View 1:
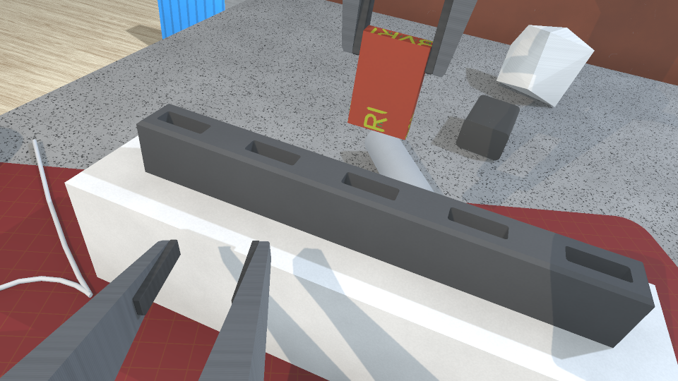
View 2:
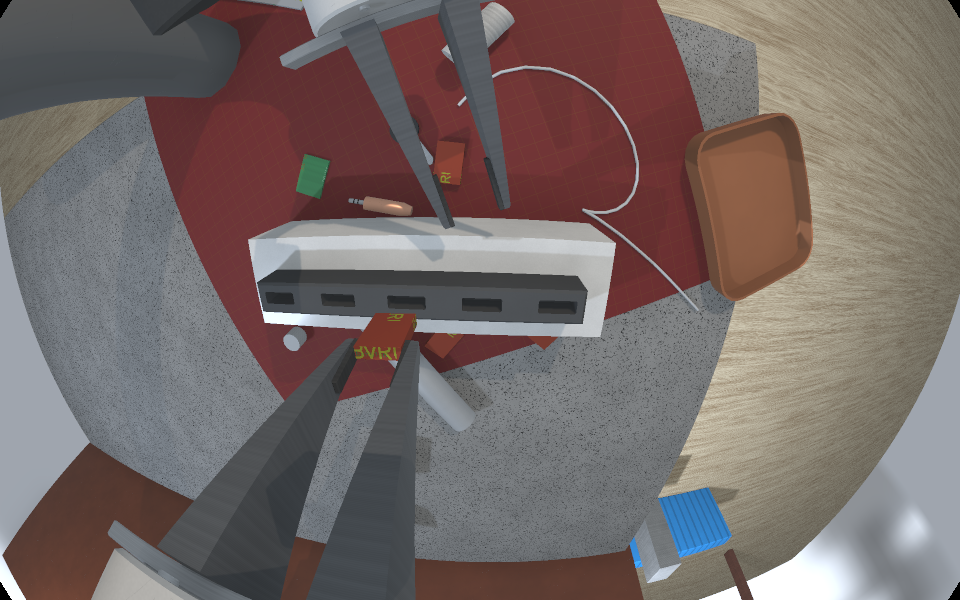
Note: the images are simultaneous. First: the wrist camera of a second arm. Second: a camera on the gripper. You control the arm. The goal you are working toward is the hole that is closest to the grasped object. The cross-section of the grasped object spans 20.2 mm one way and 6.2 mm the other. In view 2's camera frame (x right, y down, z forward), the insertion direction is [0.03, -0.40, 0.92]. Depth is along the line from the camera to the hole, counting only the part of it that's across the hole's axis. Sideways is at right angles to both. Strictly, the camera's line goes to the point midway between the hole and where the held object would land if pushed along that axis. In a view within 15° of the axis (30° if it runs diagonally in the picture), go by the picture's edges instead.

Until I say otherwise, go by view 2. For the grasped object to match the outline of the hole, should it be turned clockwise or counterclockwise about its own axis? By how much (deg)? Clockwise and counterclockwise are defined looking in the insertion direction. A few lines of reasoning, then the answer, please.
Across its tip, its midline runs from (376, 318) to (416, 319)
Matched to the hole, that would run from (376, 318) to (416, 320)
So it's rolled about 1° counterclockwise
Answer: 1° clockwise
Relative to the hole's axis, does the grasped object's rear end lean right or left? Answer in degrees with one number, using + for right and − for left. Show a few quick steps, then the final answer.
Tip at (396, 319)
30 mm back along its center line: (378, 352)
If it were straight, that would be at (378, 352)
The difference has a component of 0.1 px left
At about 2.47 px/mm, that's 0.1 / 2.47 = 0.0 mm
Its rear end leans asin(0.0 / 30) = 0° that way
Answer: 0
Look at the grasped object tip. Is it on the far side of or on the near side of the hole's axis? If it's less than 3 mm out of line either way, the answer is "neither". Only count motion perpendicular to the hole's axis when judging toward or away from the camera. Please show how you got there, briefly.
View 2: tip at (396, 319), hole at (406, 302)
View 1: tip at (378, 127), hole at (370, 185)
Let g be the gap along the axis, d the offset away from view 2's camera, and s the offset to the right in view 2
s ≈ -0.6 mm
In view 2 it looks 9.3 mm out along the axis: 0.46 g + 0.89 d = 9.3
In view 1 it looks 19.9 mm out along the axis: 0.79 g + 0.47 d + 0.39 s = 19.9
Solving: g = 27.8 mm, d = -3.9 mm
Answer: near side
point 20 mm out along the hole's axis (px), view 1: (380, 142)
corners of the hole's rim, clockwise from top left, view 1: (347, 171), (400, 189), (394, 201), (340, 182)
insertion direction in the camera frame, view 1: [-0.14, 0.77, 0.63]
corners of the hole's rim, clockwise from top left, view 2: (386, 295), (425, 296), (425, 309), (388, 308)
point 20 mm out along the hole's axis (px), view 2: (397, 318)
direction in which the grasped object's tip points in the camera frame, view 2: [0.03, -0.40, 0.92]
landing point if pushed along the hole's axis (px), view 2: (408, 296)
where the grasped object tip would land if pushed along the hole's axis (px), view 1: (364, 189)
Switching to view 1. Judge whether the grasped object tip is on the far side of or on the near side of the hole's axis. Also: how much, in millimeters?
3.4 mm to the near side
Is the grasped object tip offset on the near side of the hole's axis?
yes
